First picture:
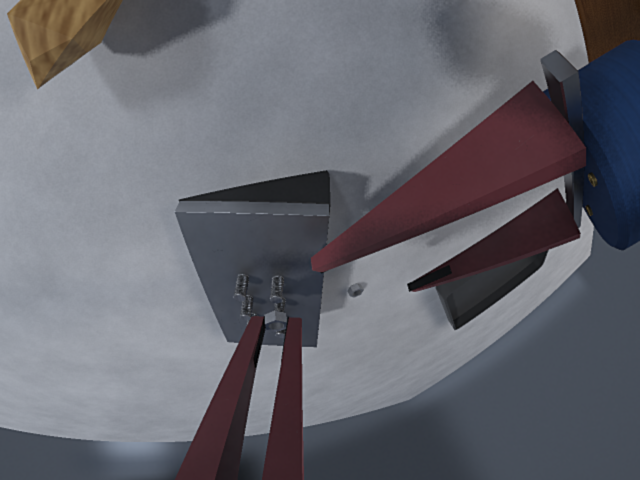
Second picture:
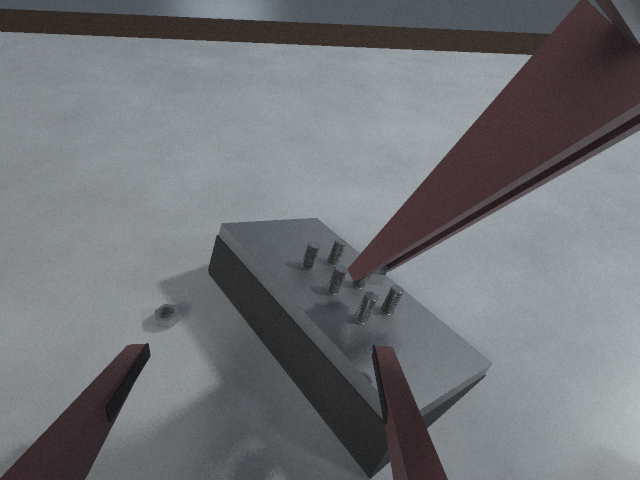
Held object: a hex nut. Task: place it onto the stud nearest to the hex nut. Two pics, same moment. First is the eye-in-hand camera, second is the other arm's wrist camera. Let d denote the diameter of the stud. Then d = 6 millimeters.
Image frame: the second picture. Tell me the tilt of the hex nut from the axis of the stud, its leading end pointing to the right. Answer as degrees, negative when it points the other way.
+4
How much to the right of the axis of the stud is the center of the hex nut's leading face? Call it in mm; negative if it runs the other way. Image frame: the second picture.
-3
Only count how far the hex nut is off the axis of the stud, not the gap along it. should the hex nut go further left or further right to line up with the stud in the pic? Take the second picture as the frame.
further right
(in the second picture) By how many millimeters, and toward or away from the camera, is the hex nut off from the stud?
2 mm away from the camera.
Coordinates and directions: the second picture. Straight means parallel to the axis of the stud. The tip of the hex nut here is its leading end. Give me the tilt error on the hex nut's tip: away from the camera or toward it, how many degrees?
Away from the camera, 7°
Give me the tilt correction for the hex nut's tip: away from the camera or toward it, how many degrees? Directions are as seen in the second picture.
Toward the camera, 7°
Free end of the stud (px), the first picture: (275, 300)
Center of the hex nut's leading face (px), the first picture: (275, 316)
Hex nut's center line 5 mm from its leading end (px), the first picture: (276, 325)
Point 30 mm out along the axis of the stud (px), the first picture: (270, 361)
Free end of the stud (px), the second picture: (372, 295)
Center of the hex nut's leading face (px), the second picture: (371, 276)
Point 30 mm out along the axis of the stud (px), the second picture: (403, 230)
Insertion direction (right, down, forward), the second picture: [-0.32, 0.84, 0.43]
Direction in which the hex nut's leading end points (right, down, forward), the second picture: [-0.22, 0.82, 0.53]
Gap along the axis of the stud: 6 mm
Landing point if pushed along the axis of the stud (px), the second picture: (365, 289)
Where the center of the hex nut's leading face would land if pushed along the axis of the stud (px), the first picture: (276, 304)
